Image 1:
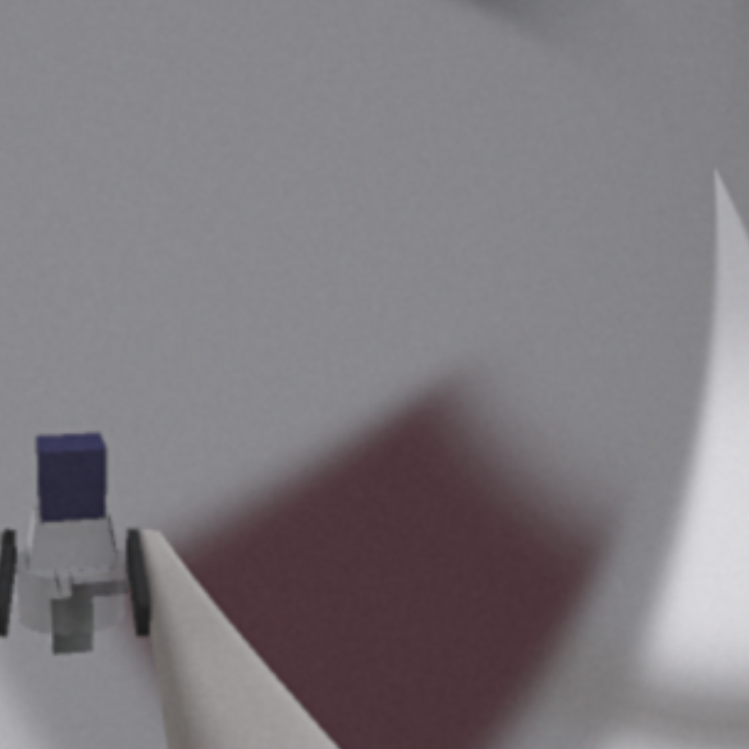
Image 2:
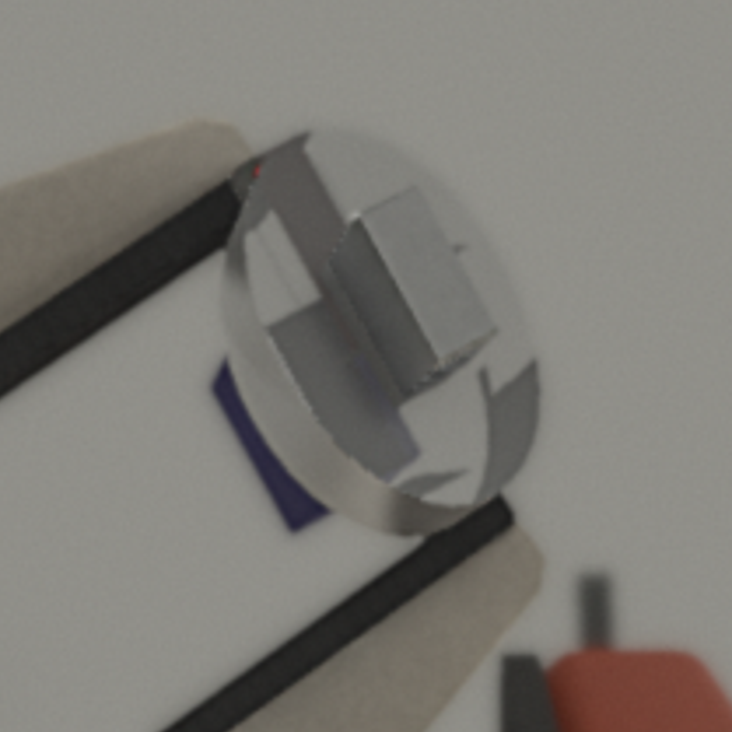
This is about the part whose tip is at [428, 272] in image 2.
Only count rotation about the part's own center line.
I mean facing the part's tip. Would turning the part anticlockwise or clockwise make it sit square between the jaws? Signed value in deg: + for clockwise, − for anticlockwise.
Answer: -7
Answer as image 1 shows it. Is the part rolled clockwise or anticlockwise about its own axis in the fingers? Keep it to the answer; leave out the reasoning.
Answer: Anticlockwise
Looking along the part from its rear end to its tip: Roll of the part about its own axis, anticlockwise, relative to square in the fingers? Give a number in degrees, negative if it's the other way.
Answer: 7
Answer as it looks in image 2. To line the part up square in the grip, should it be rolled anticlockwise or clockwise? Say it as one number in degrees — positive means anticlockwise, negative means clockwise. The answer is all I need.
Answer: 7
